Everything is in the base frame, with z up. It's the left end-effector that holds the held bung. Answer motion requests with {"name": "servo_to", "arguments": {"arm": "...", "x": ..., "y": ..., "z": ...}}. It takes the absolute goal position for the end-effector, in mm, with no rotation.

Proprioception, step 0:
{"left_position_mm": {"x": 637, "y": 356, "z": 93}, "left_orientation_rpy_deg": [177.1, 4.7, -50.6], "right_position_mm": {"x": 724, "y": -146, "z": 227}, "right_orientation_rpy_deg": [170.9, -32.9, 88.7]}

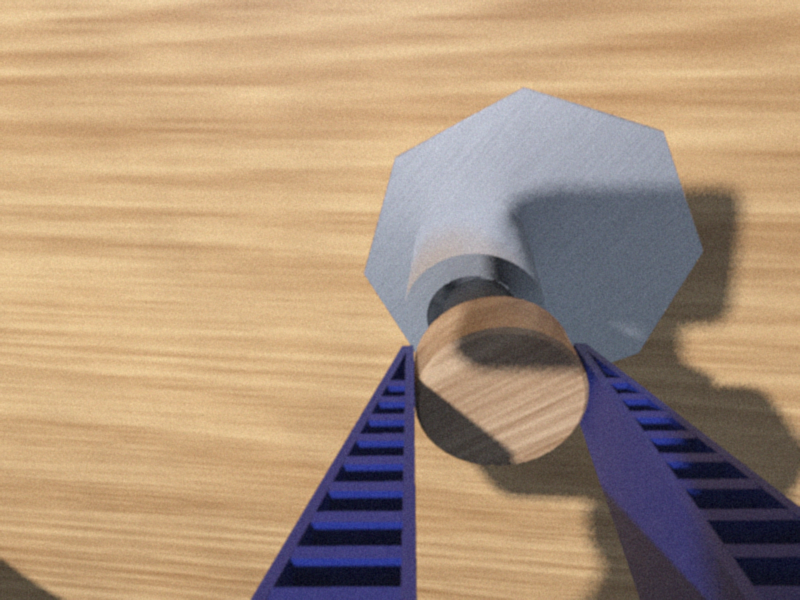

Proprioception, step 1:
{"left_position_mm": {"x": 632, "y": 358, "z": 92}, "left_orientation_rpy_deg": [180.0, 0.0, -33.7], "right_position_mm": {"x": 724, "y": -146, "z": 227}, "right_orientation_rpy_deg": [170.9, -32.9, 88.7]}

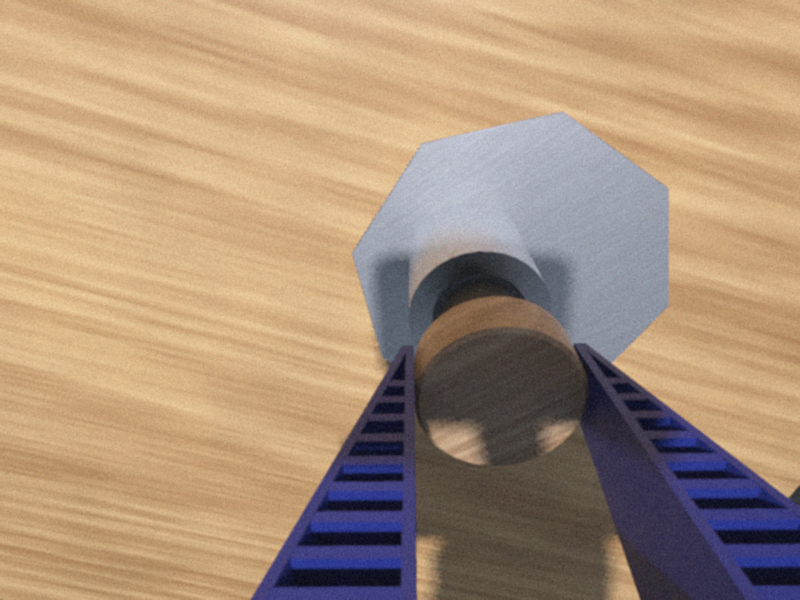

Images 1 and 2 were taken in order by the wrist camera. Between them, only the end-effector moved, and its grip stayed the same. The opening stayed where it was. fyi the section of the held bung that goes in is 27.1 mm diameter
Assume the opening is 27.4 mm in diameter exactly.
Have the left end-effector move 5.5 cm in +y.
{"name": "servo_to", "arguments": {"arm": "left", "x": 632, "y": 413, "z": 92}}
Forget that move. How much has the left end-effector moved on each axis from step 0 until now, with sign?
{"x": -5, "y": 2, "z": -1}
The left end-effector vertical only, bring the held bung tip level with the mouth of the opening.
{"name": "servo_to", "arguments": {"arm": "left", "x": 632, "y": 358, "z": 92}}
